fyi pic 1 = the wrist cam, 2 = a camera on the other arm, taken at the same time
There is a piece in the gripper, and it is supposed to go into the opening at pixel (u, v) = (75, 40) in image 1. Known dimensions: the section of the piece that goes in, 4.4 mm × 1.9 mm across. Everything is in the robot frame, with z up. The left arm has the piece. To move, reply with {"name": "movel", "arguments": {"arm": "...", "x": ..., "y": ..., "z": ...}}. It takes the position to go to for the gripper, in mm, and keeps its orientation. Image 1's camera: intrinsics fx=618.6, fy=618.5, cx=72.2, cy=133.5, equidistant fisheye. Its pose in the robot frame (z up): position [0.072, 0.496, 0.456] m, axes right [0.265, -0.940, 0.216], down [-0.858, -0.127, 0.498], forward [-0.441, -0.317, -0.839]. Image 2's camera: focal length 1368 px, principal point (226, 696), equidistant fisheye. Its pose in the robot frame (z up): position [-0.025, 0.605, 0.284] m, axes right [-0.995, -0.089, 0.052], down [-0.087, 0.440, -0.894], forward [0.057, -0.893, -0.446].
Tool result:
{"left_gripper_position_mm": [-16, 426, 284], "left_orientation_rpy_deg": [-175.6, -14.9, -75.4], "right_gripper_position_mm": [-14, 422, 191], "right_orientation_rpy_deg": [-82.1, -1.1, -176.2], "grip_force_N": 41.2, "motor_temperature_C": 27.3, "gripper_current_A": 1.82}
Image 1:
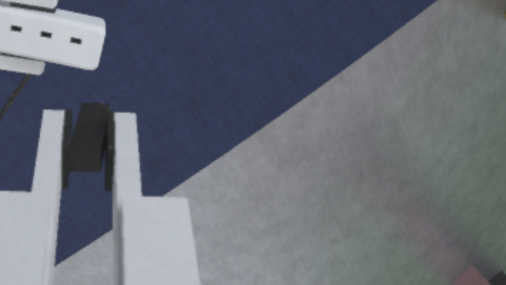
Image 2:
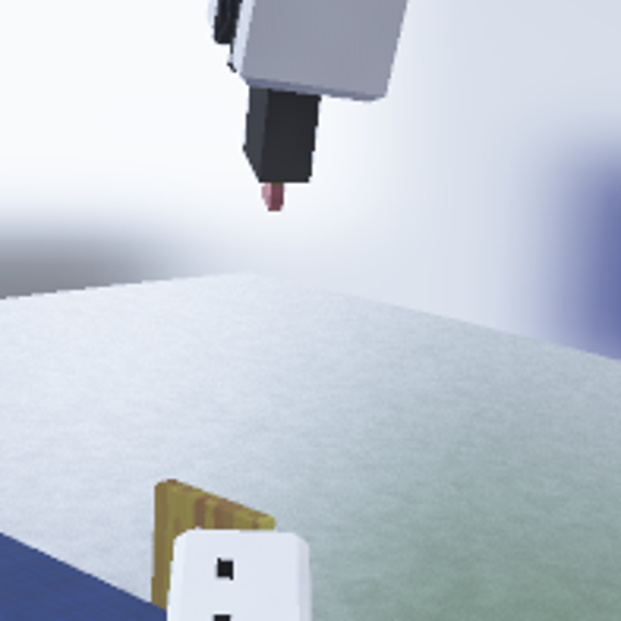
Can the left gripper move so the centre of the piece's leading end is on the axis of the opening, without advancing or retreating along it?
{"name": "movel", "arguments": {"arm": "left", "x": -12, "y": 437, "z": 281}}
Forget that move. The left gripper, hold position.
{"name": "movel", "arguments": {"arm": "left", "x": -16, "y": 426, "z": 284}}
